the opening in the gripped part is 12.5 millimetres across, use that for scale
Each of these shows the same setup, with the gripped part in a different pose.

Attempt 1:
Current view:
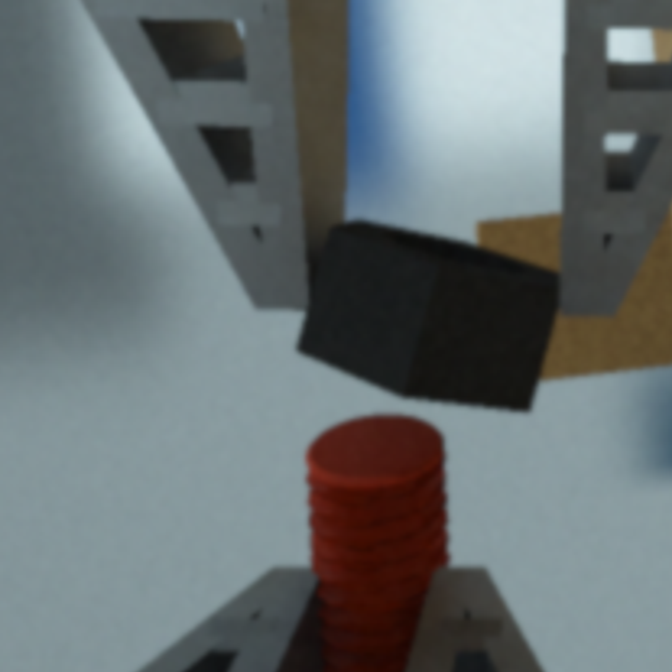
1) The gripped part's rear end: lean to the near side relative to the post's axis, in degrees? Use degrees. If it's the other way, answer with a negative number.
-11
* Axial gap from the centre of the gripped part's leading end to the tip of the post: 6 mm

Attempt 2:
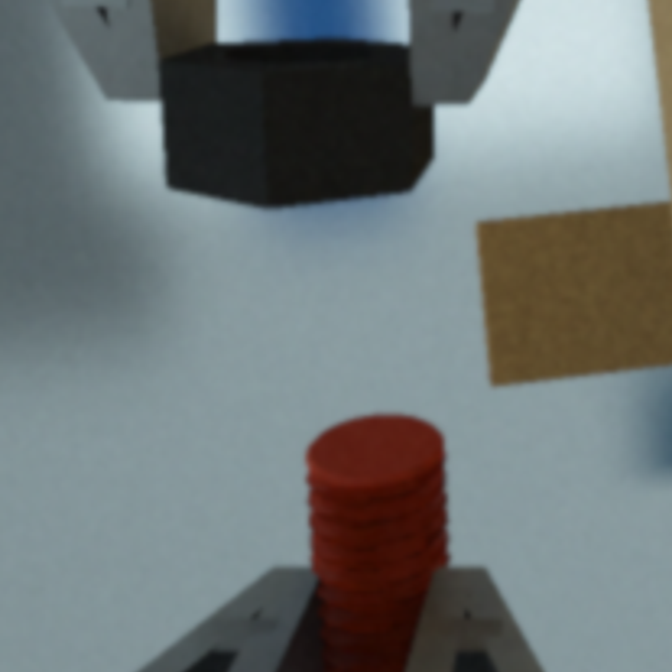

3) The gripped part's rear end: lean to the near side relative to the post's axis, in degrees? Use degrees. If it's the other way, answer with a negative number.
-1
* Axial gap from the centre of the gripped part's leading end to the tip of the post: 23 mm
